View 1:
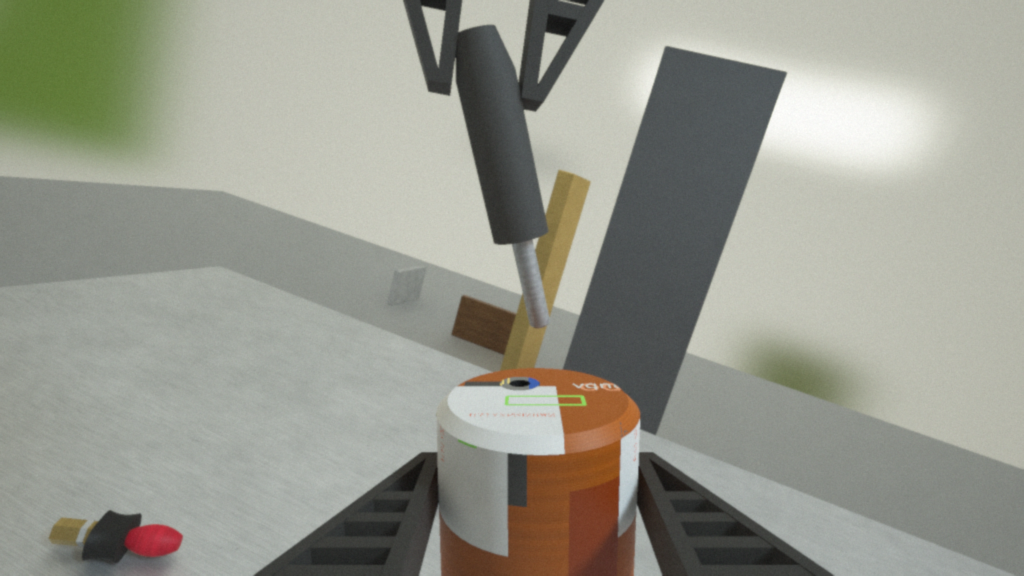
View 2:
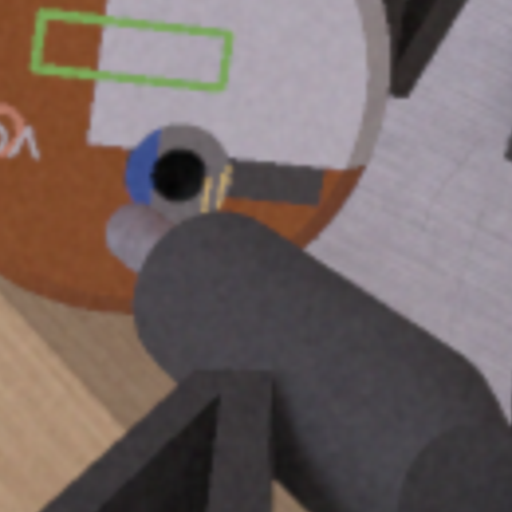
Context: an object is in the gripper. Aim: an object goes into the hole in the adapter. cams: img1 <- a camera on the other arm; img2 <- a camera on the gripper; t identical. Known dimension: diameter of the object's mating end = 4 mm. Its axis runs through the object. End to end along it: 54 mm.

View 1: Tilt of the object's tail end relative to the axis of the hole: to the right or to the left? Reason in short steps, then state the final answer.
Tip at (540, 325)
50 mm back along its center line: (480, 52)
If it were straight, that would be at (541, 53)
The difference has a component of 60.1 px to the left
At about 5.77 px/mm, that's 60.1 / 5.77 = 10.4 mm
Its tail end leans asin(10.4 / 50) = 12° that way, so its tip points to the right
Final answer: Left

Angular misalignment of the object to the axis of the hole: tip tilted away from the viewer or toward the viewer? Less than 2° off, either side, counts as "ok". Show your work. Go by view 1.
If it were straight, the object would be seen about 76° from end-on
It's seen about 69° from end-on
Its tail end leans 76 - 69 = 7° toward the viewer, so its tip points away from the viewer
Final answer: Away

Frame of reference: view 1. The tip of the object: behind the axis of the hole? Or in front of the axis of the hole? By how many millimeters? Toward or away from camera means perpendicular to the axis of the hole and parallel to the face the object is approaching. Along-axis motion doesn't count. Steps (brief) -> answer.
View 1: tip at (540, 325), hole at (519, 383)
View 2: tip at (132, 229), hole at (178, 175)
Let g be the gap along the axis, d the offset away from view 1's camera, and s the offset to the right in view 1
s ≈ 4.1 mm
In view 1 it looks 11.1 mm out along the axis: 0.94 g + 0.34 d - 0.01 s = 11.1
In view 2 it looks 2.7 mm out along the axis: 0.32 g + 0.88 d - 0.36 s = 2.7
Solving: g = 11.7 mm, d = 0.5 mm
Final answer: Behind, 0.5 mm

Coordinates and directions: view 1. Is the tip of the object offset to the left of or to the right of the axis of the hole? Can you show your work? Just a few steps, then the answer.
Tip at (540, 325), hole at (519, 383)
Gap along the axis ≈ 11.7 mm
Pushed straight in, it lands at (540, 382)
Its miss has a component of 20.5 px to the right
Scale that way ≈ 5.06 px/mm
Offset = 20.5 / 5.06 = 4.1 mm
Final answer: Right
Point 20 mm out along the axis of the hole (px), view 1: (519, 283)
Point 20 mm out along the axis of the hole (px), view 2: (202, 271)
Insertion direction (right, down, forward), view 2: [-0.13, -0.10, 0.99]
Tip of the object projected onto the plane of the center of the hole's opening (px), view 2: (123, 176)
